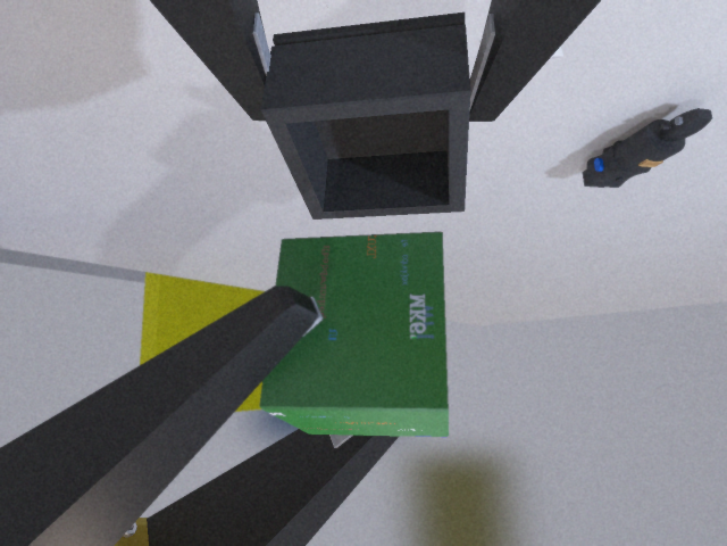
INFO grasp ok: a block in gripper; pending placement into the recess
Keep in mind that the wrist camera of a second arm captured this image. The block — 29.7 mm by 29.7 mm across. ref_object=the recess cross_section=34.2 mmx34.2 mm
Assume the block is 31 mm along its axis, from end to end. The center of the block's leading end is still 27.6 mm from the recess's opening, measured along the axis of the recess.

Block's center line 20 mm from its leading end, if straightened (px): [368, 363]

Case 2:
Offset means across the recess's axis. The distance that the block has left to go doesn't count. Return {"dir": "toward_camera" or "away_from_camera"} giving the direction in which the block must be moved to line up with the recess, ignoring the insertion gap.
{"dir": "away_from_camera"}
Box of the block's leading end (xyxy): [281, 230, 444, 298]

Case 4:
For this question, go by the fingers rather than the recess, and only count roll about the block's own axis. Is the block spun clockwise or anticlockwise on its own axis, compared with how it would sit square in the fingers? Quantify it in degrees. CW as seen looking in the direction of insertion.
26 deg clockwise
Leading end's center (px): [371, 269]
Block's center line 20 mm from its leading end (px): [368, 363]
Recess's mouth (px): [376, 168]

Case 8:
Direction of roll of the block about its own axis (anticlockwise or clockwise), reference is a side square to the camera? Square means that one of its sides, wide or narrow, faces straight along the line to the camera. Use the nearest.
Anticlockwise
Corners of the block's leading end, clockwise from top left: [281, 237], [442, 230], [444, 295], [319, 298]

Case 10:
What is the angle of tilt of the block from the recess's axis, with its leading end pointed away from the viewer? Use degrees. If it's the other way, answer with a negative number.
0
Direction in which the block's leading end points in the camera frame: [0.04, -0.90, 0.43]
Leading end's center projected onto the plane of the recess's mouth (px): [375, 163]
